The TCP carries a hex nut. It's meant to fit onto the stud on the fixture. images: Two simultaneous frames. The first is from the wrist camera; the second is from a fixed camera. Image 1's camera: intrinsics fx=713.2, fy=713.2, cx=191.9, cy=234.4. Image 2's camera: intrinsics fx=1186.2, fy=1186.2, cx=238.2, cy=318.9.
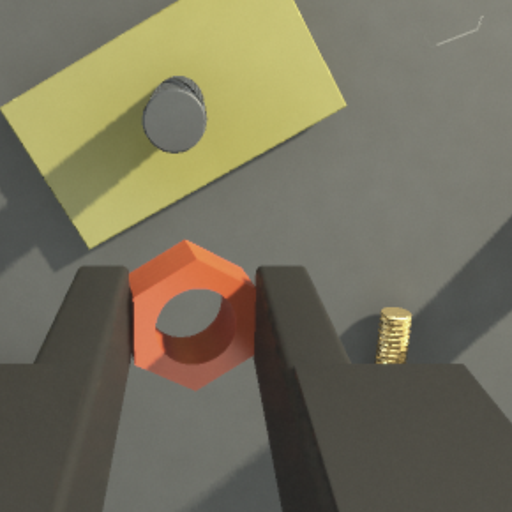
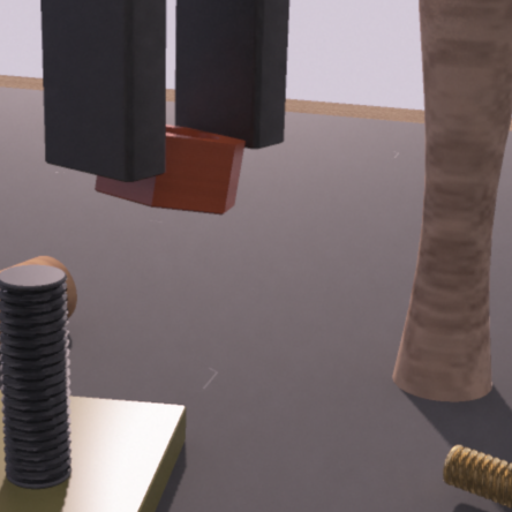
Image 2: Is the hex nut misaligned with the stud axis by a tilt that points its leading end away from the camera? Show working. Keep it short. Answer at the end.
Leading end at x=166, y=199
10 mm back along its center line: x=176, y=132
If it were straight, that would be at x=166, y=132
The difference has a component of 1.8 px away from the camera
At about 1.51 px/mm, that's 1.8 / 1.51 = 1.2 mm
Its back end leans asin(1.2 / 10) = 7° that way, so its leading end points towards the camera
=> No
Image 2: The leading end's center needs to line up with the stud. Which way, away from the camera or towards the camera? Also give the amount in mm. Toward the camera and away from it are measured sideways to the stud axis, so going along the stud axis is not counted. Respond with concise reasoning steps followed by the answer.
Leading end at x=166, y=199, stud at x=31, y=275
Gap along the axis ≈ 17.8 mm
Pushed straight on, it lands at x=165, y=311
Its miss has a component of 38.5 px towards the camera
Scale that way ≈ 2.1 px/mm
Offset = 38.5 / 2.1 = 18.3 mm
=> Away, 18.3 mm
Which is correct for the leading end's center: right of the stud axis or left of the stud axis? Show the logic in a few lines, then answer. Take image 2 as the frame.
Leading end at x=166, y=199, stud at x=31, y=275
Gap along the axis ≈ 17.8 mm
Pushed straight on, it lands at x=165, y=311
Its miss has a component of 133.0 px right
Scale that way ≈ 6.29 px/mm
Offset = 133.0 / 6.29 = 21.1 mm
=> Right
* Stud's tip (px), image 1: x=174, y=121
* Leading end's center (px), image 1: x=184, y=301
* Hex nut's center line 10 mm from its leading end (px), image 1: x=196, y=326
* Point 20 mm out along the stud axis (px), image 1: x=171, y=137
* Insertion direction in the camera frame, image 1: [0.00, -0.28, 0.96]
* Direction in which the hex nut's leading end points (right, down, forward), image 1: [-0.19, -0.29, 0.94]
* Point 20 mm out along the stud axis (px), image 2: x=27, y=156
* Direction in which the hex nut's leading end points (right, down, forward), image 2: [-0.17, 0.96, 0.22]
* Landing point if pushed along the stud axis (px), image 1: x=185, y=267
